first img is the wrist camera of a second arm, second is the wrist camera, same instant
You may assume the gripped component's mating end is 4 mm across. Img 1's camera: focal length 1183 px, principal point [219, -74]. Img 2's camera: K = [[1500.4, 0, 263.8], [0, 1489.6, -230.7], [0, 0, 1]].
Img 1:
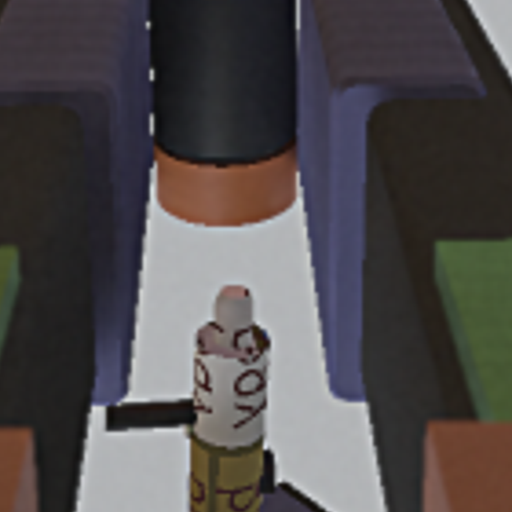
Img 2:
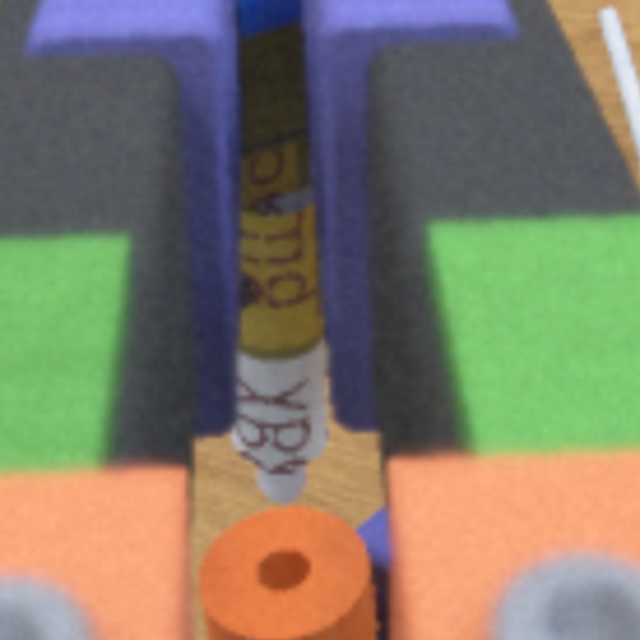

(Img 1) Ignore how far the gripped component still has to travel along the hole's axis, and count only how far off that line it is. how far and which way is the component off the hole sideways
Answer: 1 mm right
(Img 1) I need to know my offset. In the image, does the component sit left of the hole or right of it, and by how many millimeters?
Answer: Right of it, 1 mm
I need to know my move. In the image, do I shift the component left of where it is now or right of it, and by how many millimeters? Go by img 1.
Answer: Left of it, 1 mm
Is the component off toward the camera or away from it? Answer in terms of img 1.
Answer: toward
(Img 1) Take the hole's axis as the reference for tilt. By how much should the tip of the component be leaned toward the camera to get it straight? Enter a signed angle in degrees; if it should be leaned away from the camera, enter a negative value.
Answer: 4°
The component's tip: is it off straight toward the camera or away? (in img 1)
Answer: Away, by 4°.
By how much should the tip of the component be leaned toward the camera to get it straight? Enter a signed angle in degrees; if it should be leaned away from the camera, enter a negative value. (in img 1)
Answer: 4°
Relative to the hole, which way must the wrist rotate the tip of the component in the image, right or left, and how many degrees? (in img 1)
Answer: Left, 4 degrees
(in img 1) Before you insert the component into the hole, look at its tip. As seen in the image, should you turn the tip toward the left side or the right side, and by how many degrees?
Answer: The left side, 4 degrees
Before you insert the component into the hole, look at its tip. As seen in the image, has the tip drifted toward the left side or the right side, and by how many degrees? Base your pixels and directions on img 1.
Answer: The right side, 4 degrees
